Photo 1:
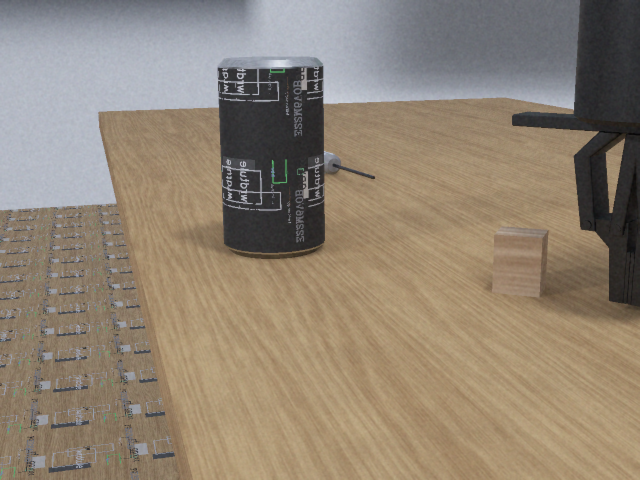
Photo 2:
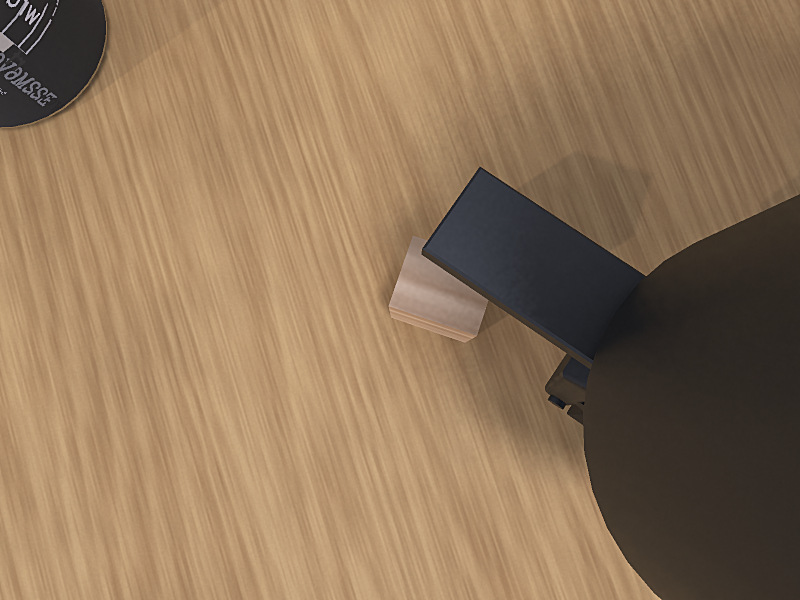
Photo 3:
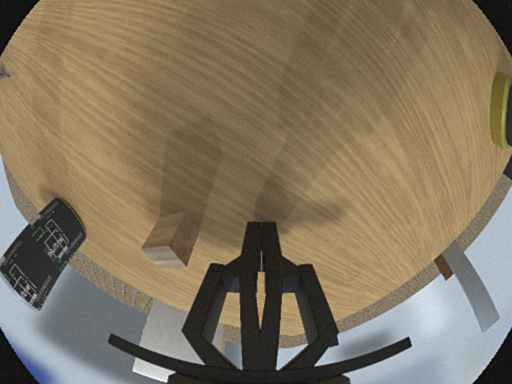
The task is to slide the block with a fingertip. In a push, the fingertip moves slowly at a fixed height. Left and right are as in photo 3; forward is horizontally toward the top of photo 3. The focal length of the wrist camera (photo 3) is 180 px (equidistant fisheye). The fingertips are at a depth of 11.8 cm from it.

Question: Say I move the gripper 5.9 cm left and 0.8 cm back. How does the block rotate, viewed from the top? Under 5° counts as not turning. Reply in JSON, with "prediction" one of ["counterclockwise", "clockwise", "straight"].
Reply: {"prediction": "clockwise"}

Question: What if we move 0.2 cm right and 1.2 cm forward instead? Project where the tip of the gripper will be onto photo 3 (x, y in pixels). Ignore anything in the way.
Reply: [265, 217]

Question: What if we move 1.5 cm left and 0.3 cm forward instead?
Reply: [238, 227]
